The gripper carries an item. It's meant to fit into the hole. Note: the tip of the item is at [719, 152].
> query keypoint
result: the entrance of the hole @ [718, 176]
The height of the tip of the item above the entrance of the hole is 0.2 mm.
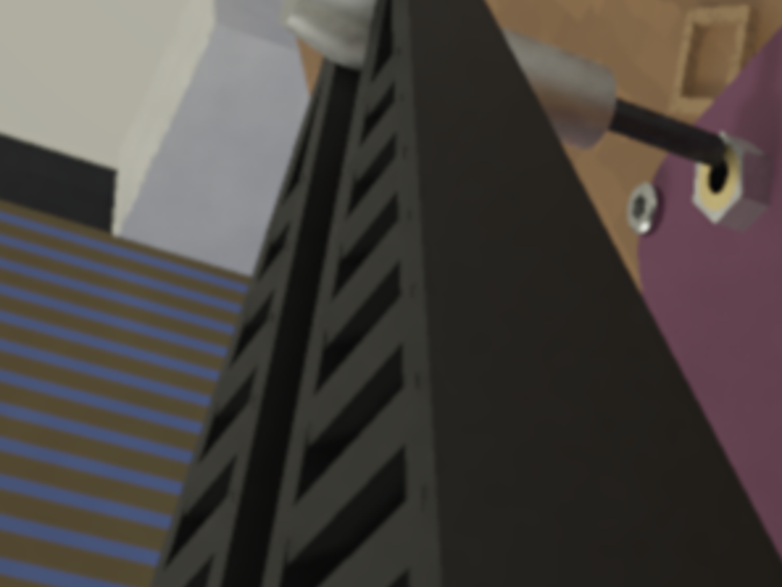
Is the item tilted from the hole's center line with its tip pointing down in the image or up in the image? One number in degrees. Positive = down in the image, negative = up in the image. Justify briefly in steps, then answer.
Tip at [719, 152]
50 mm back along its center line: [349, 17]
If it were straight, that would be at [349, 17]
The difference has a component of 0.0 px up in the image
At about 9.34 px/mm, that's 0.0 / 9.34 = 0.0 mm
Its rear end leans asin(0.0 / 50) = 0° that way
Answer: 0

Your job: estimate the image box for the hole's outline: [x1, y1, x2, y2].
[707, 157, 729, 195]

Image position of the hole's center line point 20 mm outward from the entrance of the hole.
[576, 125]

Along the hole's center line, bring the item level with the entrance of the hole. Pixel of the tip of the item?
[720, 153]
